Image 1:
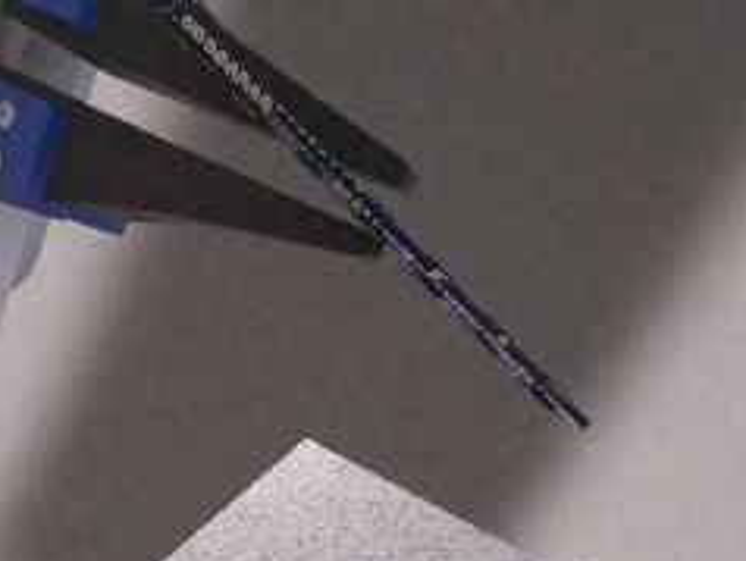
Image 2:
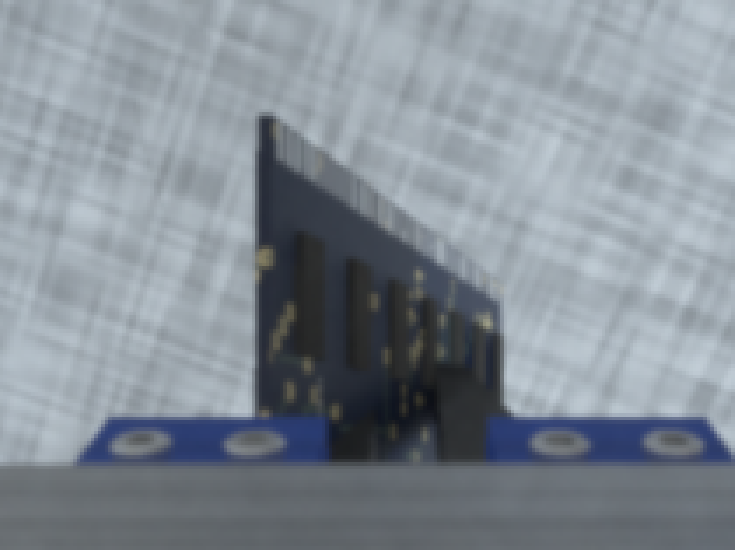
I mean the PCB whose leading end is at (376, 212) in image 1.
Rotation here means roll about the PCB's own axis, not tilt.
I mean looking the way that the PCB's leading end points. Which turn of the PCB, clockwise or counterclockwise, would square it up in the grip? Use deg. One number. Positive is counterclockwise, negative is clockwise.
-17
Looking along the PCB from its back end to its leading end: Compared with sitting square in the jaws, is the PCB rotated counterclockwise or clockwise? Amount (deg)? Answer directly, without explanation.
counterclockwise, 17 degrees
